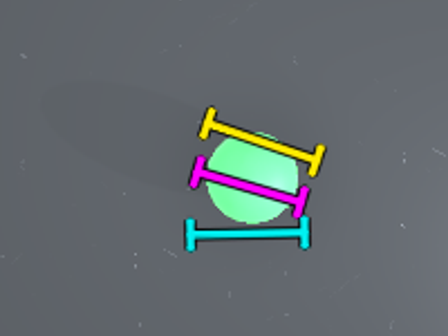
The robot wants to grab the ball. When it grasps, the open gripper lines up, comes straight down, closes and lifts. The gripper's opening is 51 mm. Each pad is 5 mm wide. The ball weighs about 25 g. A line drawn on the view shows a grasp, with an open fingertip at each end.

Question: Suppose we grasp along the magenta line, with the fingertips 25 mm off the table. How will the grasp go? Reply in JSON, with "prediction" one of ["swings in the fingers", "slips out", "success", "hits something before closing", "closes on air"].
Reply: {"prediction": "success"}
